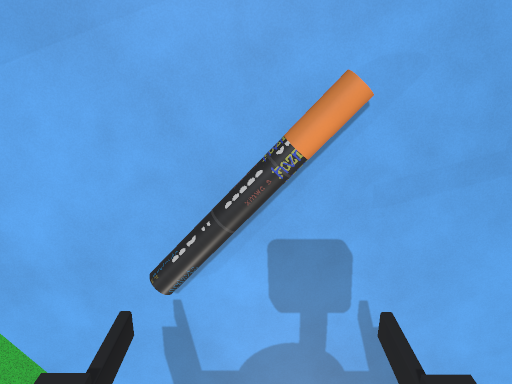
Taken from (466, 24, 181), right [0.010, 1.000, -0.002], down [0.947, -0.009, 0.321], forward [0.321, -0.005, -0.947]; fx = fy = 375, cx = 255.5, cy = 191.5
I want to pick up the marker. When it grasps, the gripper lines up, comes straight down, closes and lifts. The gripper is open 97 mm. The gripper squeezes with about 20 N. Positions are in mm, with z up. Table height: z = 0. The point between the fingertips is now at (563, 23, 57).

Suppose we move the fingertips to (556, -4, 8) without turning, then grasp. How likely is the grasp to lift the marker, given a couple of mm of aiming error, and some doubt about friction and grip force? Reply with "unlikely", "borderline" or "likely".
borderline
